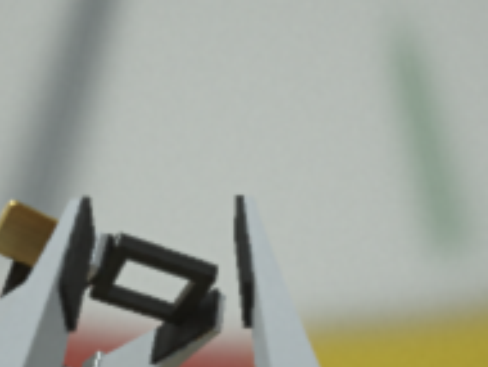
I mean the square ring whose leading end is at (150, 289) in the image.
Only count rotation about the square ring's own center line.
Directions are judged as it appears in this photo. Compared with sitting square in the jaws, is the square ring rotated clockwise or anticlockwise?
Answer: Anticlockwise

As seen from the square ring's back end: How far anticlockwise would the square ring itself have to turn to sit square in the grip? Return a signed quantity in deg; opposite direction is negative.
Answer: 13.1

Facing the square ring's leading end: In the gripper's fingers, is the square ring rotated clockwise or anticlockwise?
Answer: Anticlockwise

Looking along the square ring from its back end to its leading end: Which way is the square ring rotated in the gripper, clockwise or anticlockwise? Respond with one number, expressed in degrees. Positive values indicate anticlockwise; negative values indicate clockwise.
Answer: -13.1
